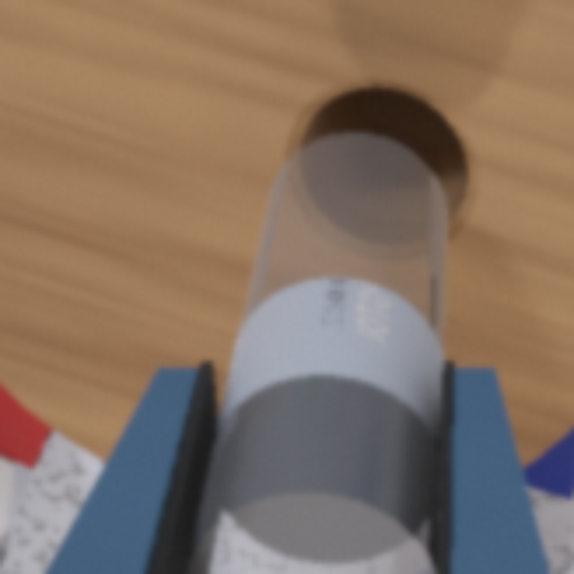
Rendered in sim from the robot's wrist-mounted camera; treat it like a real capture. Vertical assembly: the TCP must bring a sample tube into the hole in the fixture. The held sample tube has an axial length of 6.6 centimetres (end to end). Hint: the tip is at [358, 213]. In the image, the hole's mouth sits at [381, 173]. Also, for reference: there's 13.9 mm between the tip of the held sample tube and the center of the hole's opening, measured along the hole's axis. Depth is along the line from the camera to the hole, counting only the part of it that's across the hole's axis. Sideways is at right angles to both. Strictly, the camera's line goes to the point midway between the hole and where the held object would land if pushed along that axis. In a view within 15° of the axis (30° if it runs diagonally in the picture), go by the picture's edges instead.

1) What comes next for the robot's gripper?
Swing the sample tube's tail end 9° to the left and 4° further from the camera, pivoting on its tip. Move the sample tube 2 mm further from the camera. Then slide it straight in.
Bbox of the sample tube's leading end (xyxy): [277, 138, 438, 284]
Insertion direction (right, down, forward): [0.17, -0.57, 0.81]
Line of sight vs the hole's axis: 28°
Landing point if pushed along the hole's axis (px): [384, 159]
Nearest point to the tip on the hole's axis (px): [354, 227]
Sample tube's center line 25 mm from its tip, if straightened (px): [301, 327]
